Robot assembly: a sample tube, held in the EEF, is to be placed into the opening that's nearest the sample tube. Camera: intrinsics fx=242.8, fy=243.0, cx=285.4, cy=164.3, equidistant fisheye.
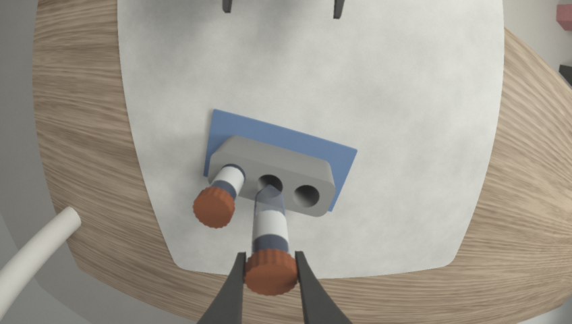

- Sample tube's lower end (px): [269, 187]
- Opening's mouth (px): [269, 186]
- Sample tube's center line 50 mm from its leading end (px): [269, 228]
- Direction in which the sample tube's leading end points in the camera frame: [-0.07, -0.41, 0.91]
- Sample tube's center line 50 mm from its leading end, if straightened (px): [258, 227]
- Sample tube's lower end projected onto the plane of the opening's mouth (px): [269, 186]
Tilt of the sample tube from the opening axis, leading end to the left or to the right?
Left
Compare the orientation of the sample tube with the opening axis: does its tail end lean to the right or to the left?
Right
